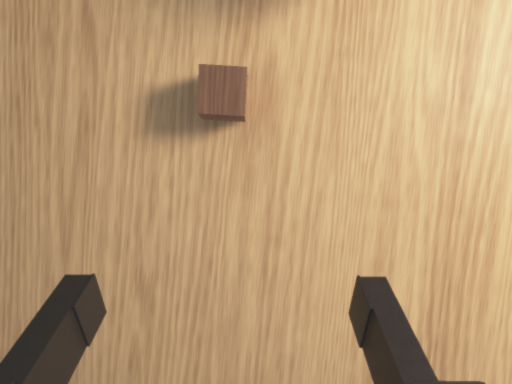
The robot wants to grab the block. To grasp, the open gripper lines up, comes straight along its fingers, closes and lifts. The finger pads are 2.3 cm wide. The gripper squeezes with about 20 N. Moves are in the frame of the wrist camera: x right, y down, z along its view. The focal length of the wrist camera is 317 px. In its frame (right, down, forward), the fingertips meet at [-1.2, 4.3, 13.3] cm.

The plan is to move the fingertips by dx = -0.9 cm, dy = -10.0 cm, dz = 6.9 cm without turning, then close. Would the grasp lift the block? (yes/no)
no
